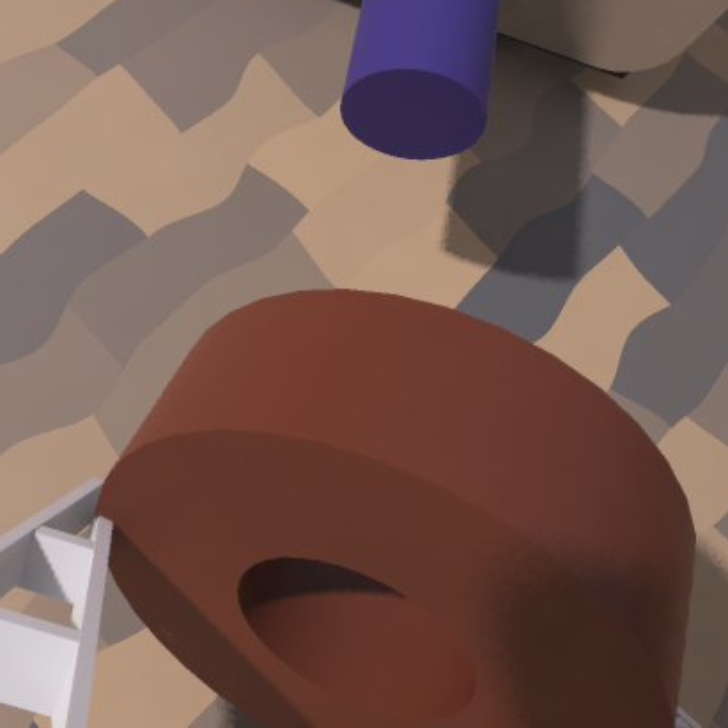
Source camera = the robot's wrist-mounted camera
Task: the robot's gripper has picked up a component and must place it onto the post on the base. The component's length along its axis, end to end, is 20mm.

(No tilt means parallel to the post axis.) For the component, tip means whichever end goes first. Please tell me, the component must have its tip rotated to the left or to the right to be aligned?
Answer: To the left.

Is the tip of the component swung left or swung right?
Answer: It's swung right.

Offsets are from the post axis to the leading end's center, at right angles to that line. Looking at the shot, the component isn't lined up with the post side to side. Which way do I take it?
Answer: Left

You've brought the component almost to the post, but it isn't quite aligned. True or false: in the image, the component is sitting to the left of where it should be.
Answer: False

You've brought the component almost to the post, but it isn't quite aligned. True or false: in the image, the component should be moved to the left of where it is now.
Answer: True

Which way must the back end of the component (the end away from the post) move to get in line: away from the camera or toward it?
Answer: Away from the camera

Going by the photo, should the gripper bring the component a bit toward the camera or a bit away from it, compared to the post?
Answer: A bit toward the camera, 3.4 mm.

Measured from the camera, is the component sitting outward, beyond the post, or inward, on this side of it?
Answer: Outward
